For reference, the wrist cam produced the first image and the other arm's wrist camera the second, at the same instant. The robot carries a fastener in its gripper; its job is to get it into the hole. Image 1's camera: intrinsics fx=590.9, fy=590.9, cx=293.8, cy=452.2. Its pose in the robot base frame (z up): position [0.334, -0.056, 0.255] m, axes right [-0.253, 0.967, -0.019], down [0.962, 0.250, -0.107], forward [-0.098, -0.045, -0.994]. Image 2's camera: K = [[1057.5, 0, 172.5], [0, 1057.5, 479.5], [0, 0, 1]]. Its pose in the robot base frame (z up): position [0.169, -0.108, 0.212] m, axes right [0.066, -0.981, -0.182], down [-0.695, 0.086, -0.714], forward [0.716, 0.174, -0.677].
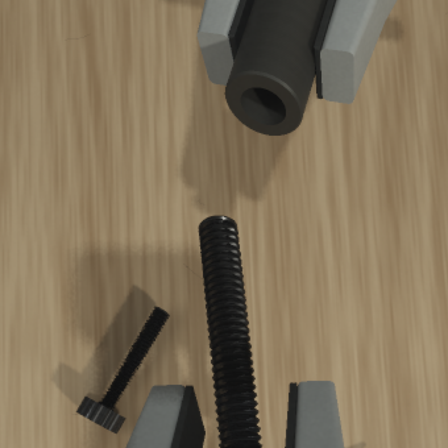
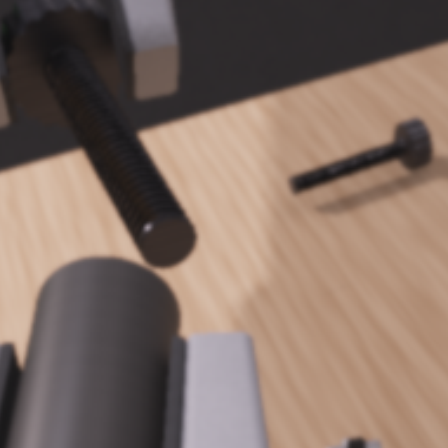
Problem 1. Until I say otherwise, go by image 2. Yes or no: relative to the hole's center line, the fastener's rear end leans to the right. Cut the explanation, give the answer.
no

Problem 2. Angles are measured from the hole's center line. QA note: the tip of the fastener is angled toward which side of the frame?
Right

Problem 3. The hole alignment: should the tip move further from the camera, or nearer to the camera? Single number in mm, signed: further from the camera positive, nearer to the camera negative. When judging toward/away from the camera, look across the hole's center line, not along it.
-6.7

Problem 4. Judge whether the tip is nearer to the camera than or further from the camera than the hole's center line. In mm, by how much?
further, 6.7 mm

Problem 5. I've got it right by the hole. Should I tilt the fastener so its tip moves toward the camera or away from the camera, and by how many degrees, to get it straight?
Tip away from the camera, 4.6°

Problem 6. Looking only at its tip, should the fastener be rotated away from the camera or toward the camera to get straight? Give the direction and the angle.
Away from the camera, 4.6°

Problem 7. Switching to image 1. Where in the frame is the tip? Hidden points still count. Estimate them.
(217, 226)

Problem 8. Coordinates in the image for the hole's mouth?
(263, 106)

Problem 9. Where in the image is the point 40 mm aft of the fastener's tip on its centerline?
(238, 419)

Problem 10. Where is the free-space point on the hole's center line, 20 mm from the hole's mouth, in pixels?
(234, 197)

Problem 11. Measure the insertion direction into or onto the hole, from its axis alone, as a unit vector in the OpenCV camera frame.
[0.25, -0.95, 0.19]

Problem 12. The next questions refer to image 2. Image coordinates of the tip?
(169, 244)

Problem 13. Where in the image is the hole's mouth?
(108, 312)

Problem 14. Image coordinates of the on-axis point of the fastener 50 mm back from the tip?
(65, 65)

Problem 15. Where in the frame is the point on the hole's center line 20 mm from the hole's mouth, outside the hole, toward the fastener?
(123, 201)

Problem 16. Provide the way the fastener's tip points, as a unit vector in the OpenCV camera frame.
[0.32, 0.69, -0.64]

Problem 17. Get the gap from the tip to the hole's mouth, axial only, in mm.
21.7 mm

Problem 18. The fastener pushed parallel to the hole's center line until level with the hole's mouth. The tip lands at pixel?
(159, 364)

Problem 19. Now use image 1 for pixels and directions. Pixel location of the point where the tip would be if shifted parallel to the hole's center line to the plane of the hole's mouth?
(247, 133)
